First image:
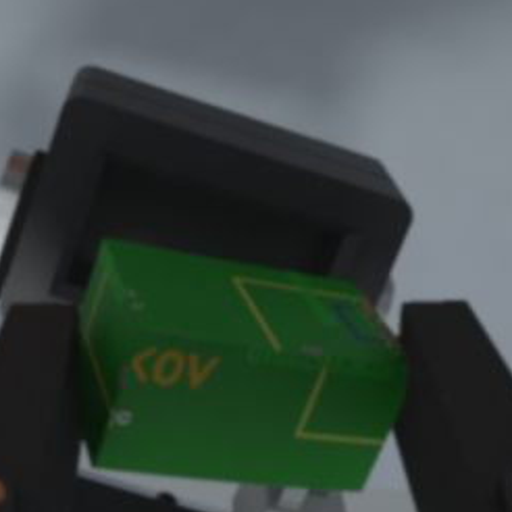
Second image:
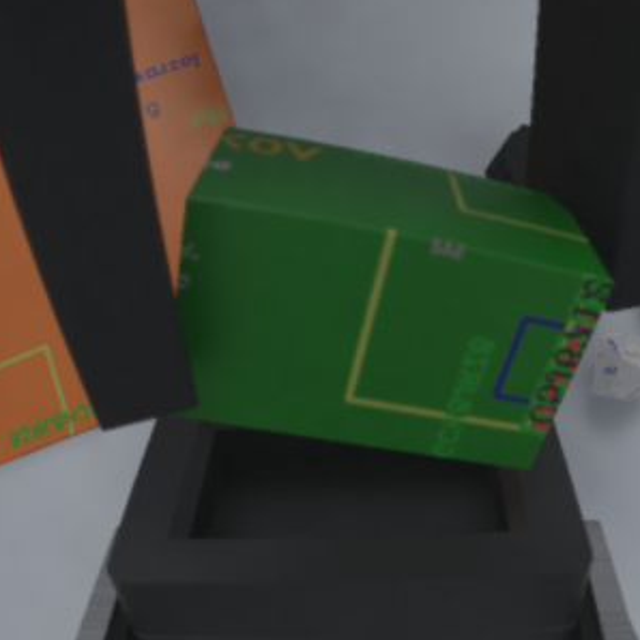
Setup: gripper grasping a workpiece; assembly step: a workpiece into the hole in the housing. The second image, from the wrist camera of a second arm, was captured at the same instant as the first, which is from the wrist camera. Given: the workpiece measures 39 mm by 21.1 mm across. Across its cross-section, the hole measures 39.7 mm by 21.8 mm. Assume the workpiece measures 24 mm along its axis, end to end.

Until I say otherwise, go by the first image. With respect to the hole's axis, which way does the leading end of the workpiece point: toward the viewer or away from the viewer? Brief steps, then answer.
Leading end at [210, 324]
20 mm back along its center line: [251, 401]
If it were straight, that would be at [216, 391]
The difference has a component of 15.6 px away from the viewer
At about 6.7 px/mm, that's 15.6 / 6.7 = 2.3 mm
Its tail end leans asin(2.3 / 20) = 7° that way, so its leading end points toward the viewer
Answer: Toward
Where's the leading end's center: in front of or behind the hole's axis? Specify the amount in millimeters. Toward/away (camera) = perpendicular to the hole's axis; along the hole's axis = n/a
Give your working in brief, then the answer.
The first image: leading end at [210, 324], hole at [204, 265]
The second image: leading end at [353, 385], hole at [348, 465]
Let g be the gap along the axis, d the offset away from the first image's camera, and s the offset to the right in the first image
s ≈ 0.1 mm
In the first image it looks 8.7 mm out along the axis: 0.38 g + 0.92 d = 8.7
In the second image it looks 9.1 mm out along the axis: 0.76 g - 0.62 d + 0.22 s = 9.1
Solving: g = 14.7 mm, d = 3.4 mm
Answer: Behind, 3.4 mm
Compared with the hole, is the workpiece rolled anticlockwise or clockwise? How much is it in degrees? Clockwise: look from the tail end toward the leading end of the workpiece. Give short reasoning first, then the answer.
Across its leading end, its midline runs from [82, 303] to [327, 342]
Matched to the hole, that would run from [83, 300] to [326, 344]
So it's rolled about 1° anticlockwise
Answer: Anticlockwise, 1°
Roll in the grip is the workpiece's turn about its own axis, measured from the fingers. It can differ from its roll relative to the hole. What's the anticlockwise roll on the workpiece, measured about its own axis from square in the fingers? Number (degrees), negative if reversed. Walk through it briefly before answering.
Across its leading end, its midline runs from [82, 303] to [327, 342]
Square in the fingers, that would run from [77, 341] to [336, 306]
So it's rolled about 18° clockwise
Answer: -18
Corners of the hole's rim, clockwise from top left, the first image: [105, 163], [347, 240], [297, 358], [63, 287]
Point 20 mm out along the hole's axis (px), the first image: [209, 319]
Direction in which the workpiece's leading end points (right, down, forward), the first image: [-0.25, -0.30, 0.92]
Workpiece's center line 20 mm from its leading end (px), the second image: [394, 228]
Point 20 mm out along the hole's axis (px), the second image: [339, 332]
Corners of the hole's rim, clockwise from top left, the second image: [213, 418], [489, 410], [511, 519], [185, 527]
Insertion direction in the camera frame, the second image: [0.00, 0.78, 0.63]
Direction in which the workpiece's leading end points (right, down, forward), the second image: [-0.25, 0.75, 0.61]
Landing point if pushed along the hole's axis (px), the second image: [359, 480]
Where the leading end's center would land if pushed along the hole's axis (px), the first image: [207, 284]
